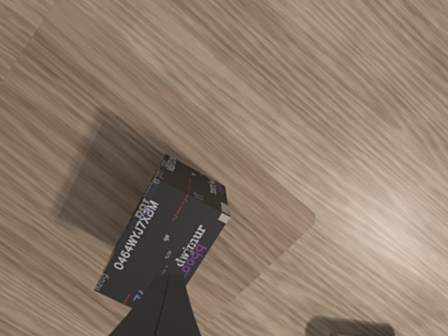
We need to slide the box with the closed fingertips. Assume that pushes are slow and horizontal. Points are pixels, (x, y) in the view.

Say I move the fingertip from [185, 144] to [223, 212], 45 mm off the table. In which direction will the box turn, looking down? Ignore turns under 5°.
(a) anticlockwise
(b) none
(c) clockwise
c
